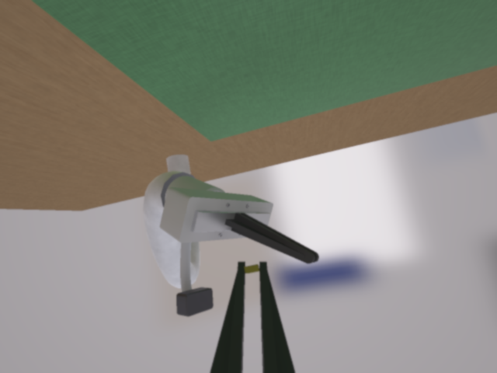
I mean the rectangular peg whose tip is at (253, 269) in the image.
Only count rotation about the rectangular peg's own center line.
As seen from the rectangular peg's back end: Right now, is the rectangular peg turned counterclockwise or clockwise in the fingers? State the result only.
counterclockwise

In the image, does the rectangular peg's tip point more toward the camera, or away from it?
away
